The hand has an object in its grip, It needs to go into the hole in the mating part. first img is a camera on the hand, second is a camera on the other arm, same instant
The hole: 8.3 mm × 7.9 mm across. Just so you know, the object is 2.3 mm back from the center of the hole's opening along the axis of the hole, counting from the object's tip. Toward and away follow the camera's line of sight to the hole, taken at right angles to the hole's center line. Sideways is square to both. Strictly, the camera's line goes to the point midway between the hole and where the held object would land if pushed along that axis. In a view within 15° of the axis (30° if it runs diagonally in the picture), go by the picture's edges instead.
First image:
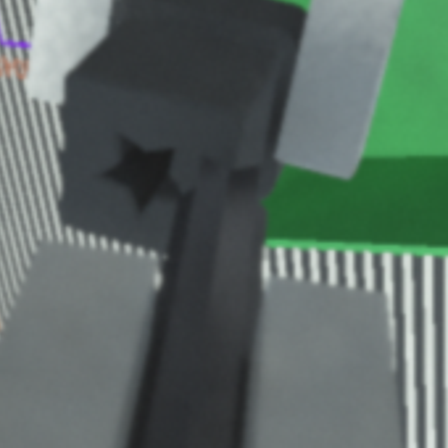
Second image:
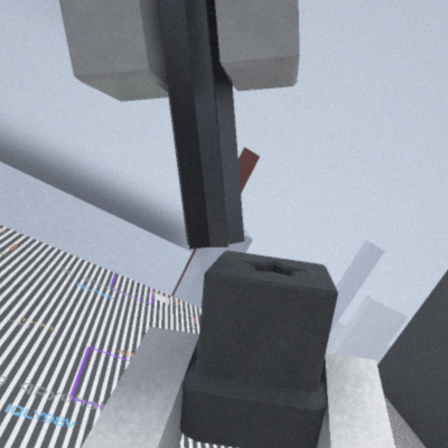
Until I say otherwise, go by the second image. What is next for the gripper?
Tilt the object's back end 11° right, pivoting on its tip. Shift the object 8 mm right and 1 mm farther from the camera. Then push it straight in.
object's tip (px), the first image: (225, 192)
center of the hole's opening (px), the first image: (143, 176)
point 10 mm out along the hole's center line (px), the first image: (100, 236)
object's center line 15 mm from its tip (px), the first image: (207, 306)
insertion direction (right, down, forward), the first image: [0.30, -0.55, 0.78]
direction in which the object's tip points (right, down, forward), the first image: [0.11, -0.59, 0.80]
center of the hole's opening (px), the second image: (273, 267)
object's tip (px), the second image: (213, 244)
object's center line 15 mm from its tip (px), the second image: (200, 114)
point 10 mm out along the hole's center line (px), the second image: (285, 190)
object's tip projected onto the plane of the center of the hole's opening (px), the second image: (212, 261)
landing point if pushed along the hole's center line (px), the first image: (232, 179)
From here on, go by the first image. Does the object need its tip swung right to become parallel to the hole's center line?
yes
